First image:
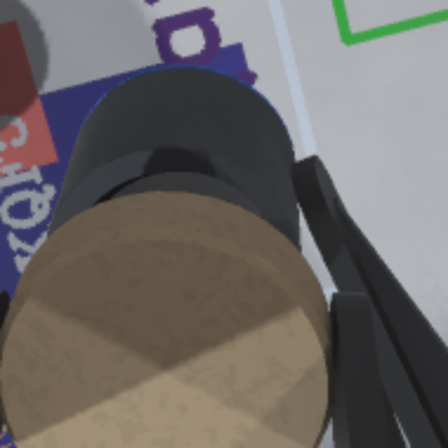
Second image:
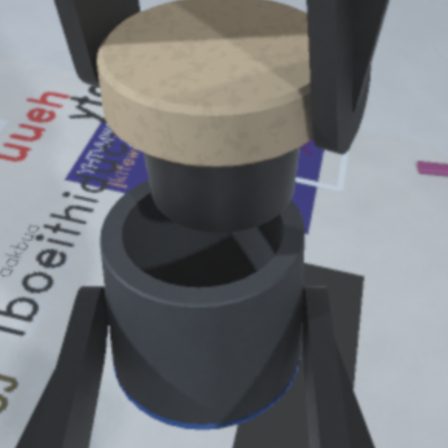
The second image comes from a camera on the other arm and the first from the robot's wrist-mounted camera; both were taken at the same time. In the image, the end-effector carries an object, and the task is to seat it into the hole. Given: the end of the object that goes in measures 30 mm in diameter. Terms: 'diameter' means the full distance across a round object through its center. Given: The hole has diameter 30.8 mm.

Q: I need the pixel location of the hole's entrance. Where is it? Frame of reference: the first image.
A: [172, 264]
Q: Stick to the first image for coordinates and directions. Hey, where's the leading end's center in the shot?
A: [181, 257]
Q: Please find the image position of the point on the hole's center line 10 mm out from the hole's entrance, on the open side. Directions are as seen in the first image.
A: [168, 300]
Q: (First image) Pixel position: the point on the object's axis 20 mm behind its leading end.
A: [170, 337]
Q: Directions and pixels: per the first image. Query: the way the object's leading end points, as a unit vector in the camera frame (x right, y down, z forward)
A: [0.03, -0.27, 0.96]
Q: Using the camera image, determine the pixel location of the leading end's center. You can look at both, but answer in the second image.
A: [223, 184]
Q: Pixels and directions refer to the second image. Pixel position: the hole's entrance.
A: [203, 228]
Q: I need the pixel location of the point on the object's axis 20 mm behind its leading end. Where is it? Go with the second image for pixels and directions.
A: [220, 95]
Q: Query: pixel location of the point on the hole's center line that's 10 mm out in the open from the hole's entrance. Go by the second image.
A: [201, 186]
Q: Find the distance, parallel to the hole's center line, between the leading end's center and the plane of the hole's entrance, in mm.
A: 7.1 mm
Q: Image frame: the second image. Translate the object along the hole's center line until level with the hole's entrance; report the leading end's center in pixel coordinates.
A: [223, 213]
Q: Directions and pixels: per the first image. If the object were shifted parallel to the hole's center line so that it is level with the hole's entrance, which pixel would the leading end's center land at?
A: [184, 232]
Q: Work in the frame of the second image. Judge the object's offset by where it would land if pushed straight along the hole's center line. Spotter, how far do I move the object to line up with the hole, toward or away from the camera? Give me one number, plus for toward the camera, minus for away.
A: +3.9 mm
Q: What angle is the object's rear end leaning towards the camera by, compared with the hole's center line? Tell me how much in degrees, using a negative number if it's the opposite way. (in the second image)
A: -0.4
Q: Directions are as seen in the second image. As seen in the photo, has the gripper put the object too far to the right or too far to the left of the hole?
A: It has put it too far to the right.
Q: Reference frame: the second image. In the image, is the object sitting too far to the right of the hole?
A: Yes
